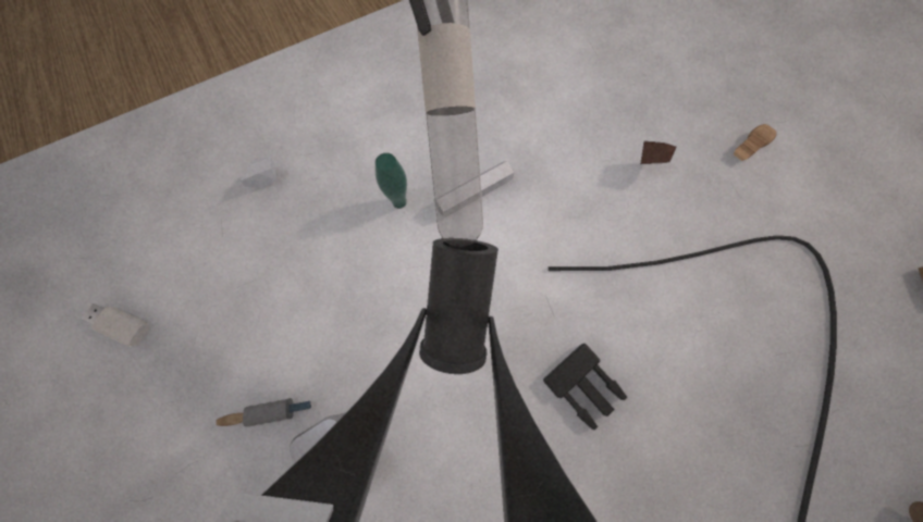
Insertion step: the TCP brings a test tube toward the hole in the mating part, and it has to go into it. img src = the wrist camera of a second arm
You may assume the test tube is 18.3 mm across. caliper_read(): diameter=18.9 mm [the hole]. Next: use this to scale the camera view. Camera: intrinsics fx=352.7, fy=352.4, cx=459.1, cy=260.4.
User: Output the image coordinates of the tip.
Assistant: (462, 245)

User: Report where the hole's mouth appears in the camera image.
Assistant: (465, 245)

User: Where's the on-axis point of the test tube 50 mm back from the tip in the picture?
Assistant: (450, 112)

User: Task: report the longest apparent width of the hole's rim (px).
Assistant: 46 px

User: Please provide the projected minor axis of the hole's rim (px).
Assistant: 10 px

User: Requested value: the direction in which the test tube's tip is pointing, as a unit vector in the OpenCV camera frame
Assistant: [0.08, 0.97, 0.24]

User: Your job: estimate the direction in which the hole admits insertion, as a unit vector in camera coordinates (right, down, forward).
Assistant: [-0.11, 0.96, 0.26]

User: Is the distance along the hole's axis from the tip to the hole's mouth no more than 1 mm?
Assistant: yes

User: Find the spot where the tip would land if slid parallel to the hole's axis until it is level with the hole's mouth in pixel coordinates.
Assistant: (461, 246)

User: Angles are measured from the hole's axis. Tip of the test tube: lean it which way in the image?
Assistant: Left

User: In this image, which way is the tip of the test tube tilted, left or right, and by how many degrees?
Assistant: Right, 11 degrees
